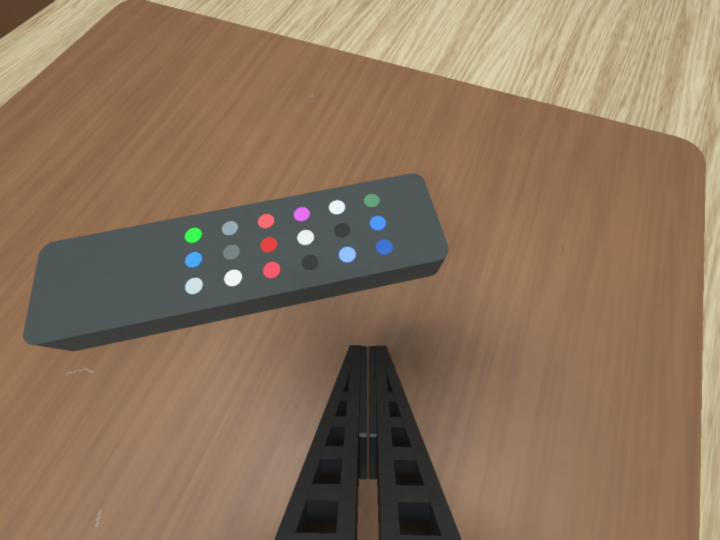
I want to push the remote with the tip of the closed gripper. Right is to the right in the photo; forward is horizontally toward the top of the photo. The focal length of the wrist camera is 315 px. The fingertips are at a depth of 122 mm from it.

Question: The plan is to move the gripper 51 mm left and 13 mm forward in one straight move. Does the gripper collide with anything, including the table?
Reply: No

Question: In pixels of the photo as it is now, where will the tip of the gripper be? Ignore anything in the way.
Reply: (242, 330)

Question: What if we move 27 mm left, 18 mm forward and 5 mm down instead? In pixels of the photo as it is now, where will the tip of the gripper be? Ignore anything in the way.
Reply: (303, 321)
